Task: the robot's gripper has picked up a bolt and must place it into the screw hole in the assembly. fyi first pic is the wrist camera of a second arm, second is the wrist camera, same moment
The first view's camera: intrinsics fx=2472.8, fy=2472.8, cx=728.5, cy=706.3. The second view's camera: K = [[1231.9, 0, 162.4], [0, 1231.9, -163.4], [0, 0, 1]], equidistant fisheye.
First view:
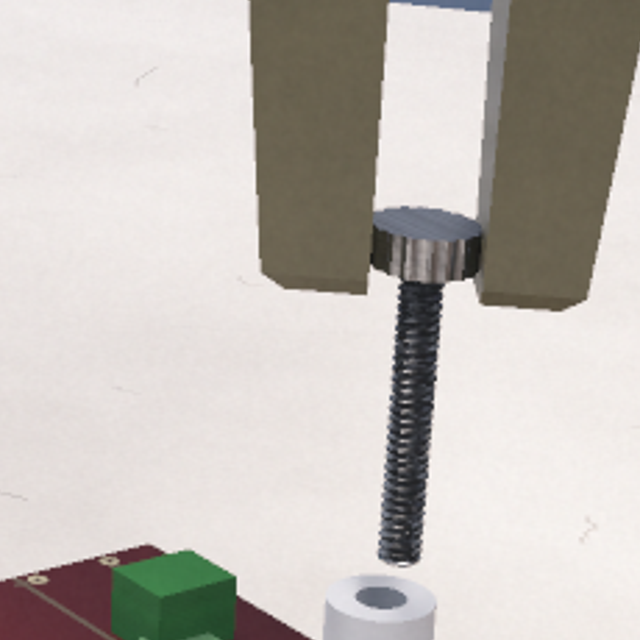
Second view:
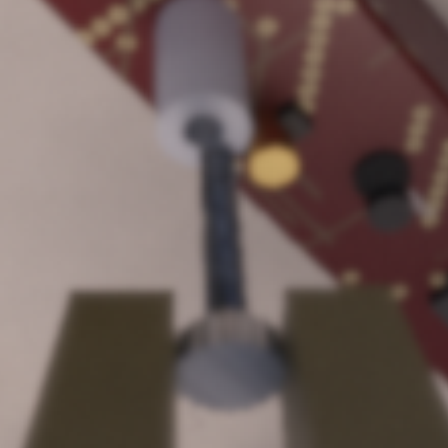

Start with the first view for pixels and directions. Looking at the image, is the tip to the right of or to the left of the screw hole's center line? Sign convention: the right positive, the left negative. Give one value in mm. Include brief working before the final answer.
Tip at [399, 558], screw hole at [381, 597]
Gap along the axis ≈ 2.9 mm
Pushed straight in, it lands at [395, 598]
Its miss has a component of 14.6 px to the right
Scale that way ≈ 15.07 px/mm
Offset = 14.6 / 15.07 = 1.0 mm
Answer: +1.0
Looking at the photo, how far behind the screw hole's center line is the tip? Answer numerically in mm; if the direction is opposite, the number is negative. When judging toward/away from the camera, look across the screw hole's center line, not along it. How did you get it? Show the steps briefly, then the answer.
The first view: tip at [399, 558], screw hole at [381, 597]
The second view: tip at [217, 154], screw hole at [203, 131]
Let g be the gap along the axis, d the offset away from the first view's camera, and s the offset to the right in the first view
s ≈ 1.0 mm
In the first view it looks 2.7 mm out along the axis: 0.91 g + 0.42 d = 2.7
In the second view it looks 1.8 mm out along the axis: 0.61 g - 0.79 d + 0.09 s = 1.8
Solving: g = 2.9 mm, d = 0.1 mm
Answer: +0.1
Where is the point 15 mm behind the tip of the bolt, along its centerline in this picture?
[416, 344]
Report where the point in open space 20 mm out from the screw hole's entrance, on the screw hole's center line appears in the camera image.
[403, 312]
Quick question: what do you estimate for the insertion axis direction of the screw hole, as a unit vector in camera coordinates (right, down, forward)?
[-0.13, 0.88, 0.45]
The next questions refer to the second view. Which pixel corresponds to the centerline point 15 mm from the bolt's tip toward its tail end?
[225, 290]
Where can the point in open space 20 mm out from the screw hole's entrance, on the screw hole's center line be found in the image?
[211, 312]
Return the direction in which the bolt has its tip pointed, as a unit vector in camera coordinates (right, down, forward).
[0.00, -0.41, 0.91]
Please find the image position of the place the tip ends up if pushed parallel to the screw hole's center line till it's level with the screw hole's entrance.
[216, 131]
